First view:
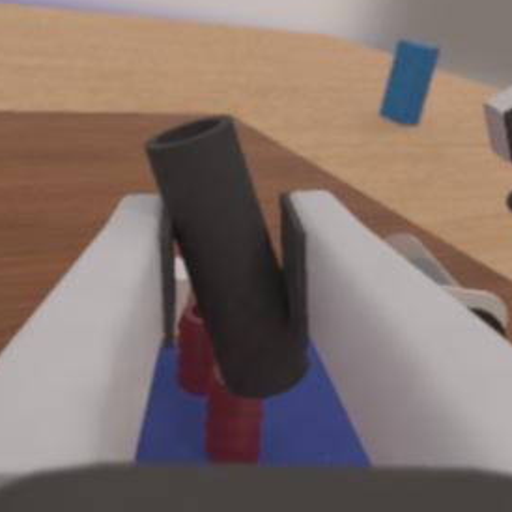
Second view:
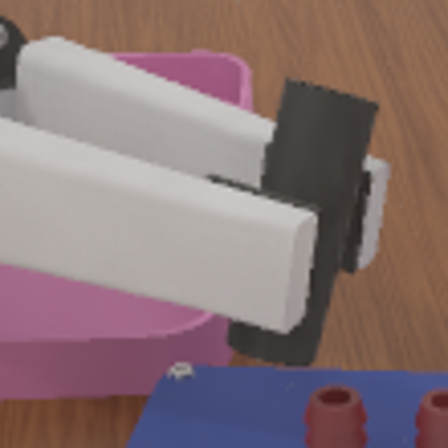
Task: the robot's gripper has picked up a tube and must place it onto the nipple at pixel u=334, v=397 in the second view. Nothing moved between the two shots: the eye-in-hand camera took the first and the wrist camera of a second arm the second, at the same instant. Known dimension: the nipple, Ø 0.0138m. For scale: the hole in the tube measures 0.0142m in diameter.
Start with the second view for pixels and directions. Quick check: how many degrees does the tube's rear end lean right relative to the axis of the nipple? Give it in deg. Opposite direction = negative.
15.9
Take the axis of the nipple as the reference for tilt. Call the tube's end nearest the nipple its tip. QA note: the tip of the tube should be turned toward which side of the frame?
Right
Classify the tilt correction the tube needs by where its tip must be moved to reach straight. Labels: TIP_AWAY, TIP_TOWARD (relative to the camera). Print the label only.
TIP_AWAY
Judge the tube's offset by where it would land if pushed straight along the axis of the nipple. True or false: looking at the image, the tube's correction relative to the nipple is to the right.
True
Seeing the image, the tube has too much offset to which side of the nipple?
The left
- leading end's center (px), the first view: [266, 370]
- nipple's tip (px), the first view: [236, 372]
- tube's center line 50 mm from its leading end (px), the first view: [194, 151]
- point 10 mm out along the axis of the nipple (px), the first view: [238, 336]
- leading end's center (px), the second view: [270, 351]
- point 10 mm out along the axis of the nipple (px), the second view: [333, 356]
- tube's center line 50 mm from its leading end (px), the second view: [327, 112]
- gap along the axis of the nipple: 11.3 mm
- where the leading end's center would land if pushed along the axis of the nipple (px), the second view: [273, 397]
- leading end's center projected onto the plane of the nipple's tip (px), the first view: [262, 413]
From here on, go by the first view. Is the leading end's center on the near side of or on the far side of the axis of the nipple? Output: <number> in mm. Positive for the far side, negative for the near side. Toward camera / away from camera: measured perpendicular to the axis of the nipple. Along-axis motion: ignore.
-11.3
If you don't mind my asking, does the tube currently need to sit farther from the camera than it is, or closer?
farther
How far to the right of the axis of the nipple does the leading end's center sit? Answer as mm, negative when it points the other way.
6.5
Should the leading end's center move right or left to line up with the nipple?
left
